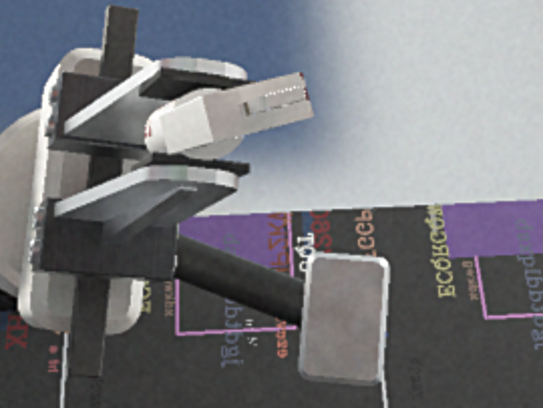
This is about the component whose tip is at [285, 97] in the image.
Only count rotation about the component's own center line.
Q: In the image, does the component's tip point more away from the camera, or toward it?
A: toward

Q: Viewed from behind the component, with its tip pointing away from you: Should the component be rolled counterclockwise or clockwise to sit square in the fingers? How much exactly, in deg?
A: counterclockwise, 21 degrees

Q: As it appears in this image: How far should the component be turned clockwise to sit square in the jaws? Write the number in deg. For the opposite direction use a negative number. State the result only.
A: 21
